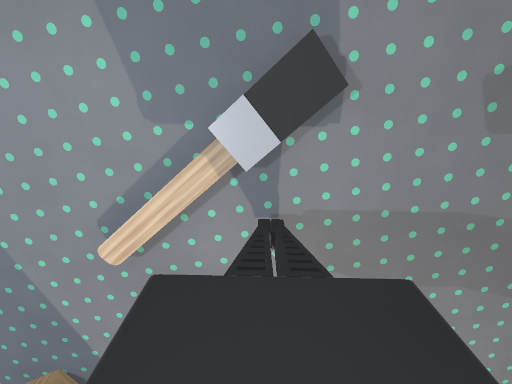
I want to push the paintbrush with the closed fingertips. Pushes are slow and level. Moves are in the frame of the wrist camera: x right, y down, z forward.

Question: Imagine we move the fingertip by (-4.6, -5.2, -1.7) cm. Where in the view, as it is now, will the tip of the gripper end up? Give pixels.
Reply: (194, 143)

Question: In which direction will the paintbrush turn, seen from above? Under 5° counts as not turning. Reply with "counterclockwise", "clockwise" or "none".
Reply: clockwise
